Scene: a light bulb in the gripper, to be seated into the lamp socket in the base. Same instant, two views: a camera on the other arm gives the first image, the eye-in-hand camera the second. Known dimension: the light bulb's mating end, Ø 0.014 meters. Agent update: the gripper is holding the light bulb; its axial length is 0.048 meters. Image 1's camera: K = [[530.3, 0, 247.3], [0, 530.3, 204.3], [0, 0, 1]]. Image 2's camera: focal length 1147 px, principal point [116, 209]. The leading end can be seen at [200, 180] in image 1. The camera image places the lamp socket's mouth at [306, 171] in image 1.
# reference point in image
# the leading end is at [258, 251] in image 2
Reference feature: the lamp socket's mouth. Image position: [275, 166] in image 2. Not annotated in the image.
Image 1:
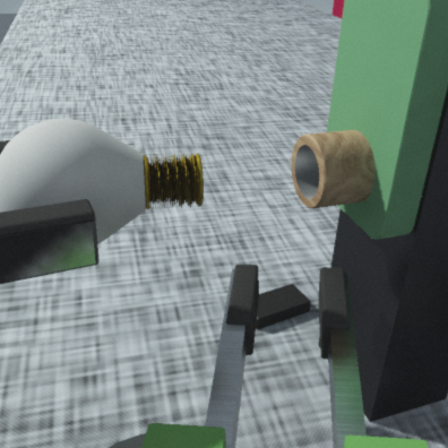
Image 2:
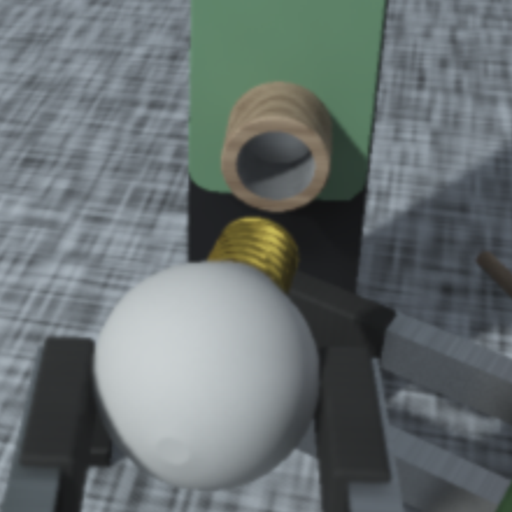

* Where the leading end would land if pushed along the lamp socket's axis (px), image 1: [305, 168]
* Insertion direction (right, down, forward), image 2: [0.17, -0.52, 0.83]
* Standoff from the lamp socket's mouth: 29.5 mm
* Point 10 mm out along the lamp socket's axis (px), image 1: [272, 175]
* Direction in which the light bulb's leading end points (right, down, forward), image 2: [0.33, -0.51, 0.79]

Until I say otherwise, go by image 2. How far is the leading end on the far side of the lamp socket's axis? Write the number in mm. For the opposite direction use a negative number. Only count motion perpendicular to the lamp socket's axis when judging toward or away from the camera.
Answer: -0.6

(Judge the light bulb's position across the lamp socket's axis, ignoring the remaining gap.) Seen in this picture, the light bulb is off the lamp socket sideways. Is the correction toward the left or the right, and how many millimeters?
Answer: Toward the right, 1.0 mm
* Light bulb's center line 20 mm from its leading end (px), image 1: [119, 183]
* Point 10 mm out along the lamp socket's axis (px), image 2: [271, 193]

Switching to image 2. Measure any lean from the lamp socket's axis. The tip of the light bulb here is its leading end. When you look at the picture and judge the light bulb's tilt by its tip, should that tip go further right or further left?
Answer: The tip should go further left.

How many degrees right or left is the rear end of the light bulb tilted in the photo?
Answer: 9° left.
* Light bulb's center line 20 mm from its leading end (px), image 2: [227, 323]
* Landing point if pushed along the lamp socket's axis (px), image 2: [270, 162]
